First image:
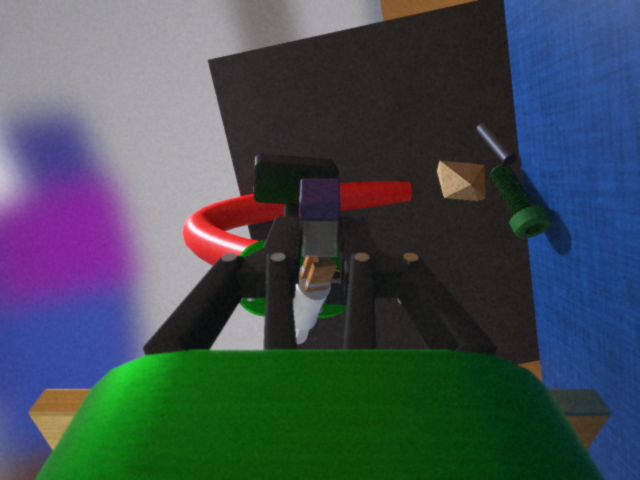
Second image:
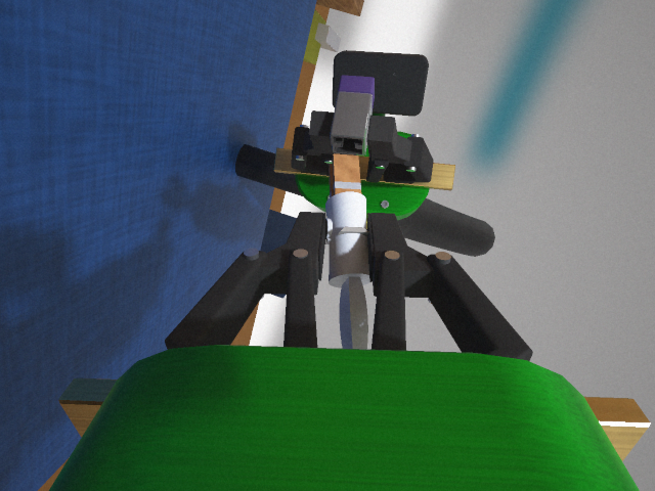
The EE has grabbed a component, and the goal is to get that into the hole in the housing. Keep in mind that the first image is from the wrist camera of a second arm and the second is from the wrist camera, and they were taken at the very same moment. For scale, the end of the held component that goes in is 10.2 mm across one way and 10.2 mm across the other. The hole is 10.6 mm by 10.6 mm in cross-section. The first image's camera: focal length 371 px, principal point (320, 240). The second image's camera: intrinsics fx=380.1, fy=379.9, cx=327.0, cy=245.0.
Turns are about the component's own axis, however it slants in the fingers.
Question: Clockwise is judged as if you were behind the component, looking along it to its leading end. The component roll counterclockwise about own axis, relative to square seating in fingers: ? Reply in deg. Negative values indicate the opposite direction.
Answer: -12.6
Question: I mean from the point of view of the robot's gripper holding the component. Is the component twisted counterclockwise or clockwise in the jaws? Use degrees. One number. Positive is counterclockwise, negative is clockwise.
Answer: -12.6
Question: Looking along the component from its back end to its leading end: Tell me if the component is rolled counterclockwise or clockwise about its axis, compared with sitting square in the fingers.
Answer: Clockwise
